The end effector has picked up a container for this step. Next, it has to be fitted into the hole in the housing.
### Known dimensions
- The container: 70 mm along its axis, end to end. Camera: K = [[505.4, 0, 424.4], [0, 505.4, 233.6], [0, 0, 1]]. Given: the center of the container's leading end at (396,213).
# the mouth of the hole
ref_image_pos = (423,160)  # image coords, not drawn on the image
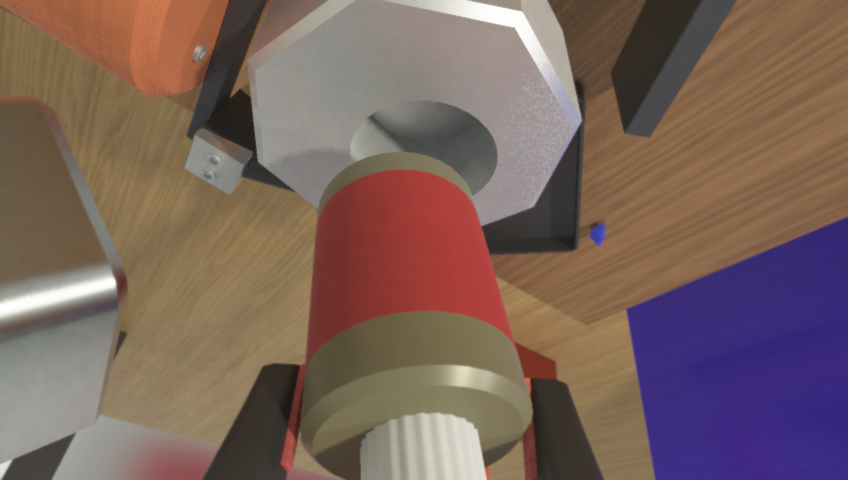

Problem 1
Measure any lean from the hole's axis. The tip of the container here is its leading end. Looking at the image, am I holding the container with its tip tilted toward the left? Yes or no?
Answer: Yes
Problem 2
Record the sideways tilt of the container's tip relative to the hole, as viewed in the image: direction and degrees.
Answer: Left, 8°
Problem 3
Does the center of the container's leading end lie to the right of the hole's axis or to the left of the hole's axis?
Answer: left
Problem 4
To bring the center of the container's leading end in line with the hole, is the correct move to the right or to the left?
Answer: right
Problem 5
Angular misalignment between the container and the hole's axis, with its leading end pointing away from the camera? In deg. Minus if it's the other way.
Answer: 11
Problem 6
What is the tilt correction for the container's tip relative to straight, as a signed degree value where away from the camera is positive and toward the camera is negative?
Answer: -11°
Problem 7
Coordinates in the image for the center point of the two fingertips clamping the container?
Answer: (414,374)
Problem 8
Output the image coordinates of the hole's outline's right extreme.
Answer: (496,166)
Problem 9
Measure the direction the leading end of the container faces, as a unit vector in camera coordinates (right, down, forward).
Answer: [-0.11, -0.67, 0.74]
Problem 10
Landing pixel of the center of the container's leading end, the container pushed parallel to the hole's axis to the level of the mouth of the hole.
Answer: (402,158)
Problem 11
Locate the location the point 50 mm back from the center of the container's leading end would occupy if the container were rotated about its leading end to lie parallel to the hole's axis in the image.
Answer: (375,419)
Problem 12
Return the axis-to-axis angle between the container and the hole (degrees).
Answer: 14°
